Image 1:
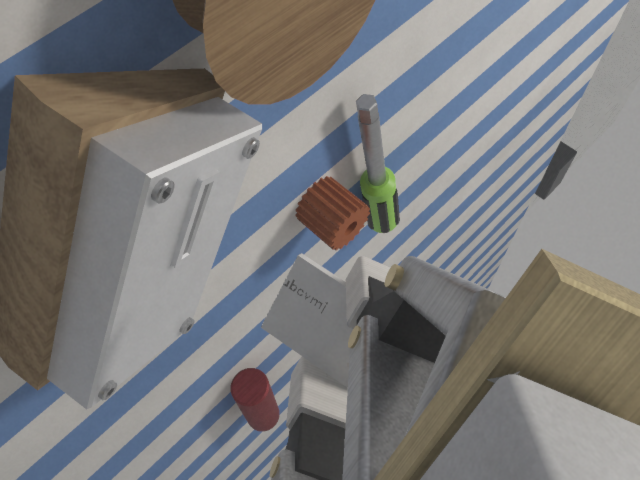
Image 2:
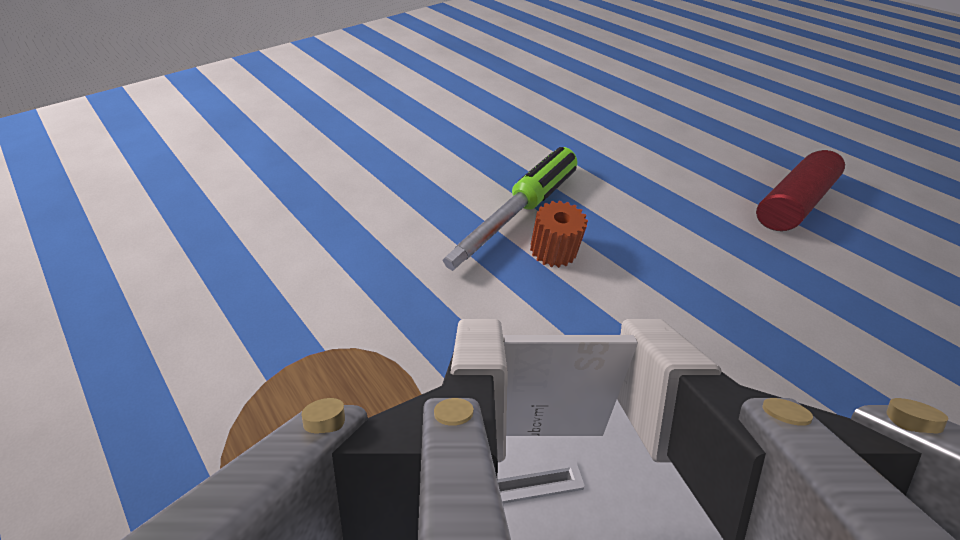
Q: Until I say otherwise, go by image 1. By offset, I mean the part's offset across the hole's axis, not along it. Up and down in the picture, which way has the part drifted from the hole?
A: Down

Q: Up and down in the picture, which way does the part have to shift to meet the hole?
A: Up

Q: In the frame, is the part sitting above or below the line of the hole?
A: Below
